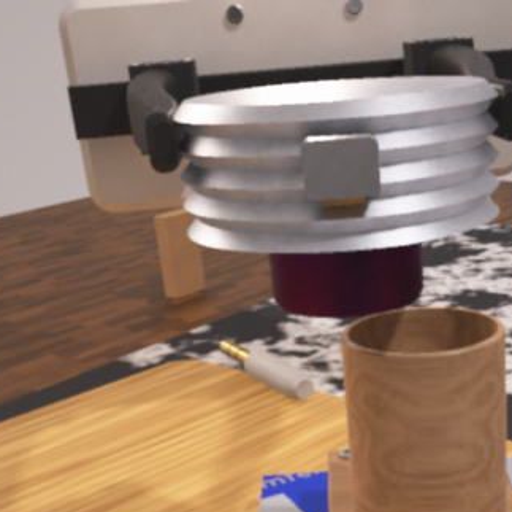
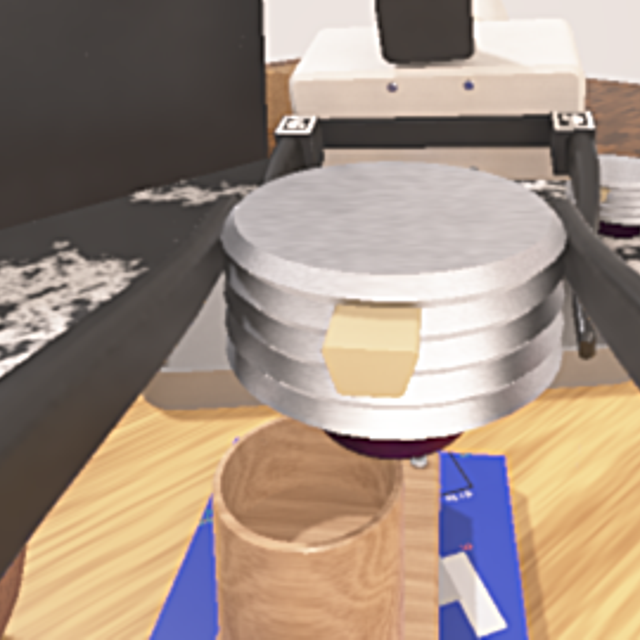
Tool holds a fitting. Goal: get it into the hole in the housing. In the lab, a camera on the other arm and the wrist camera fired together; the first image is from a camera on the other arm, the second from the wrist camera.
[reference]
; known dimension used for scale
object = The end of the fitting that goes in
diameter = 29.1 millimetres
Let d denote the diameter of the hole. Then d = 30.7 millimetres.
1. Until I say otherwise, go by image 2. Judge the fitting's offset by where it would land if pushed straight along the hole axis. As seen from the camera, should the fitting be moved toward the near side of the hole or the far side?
near
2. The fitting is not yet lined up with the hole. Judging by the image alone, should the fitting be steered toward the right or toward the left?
Toward the left
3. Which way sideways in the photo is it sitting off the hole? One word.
right
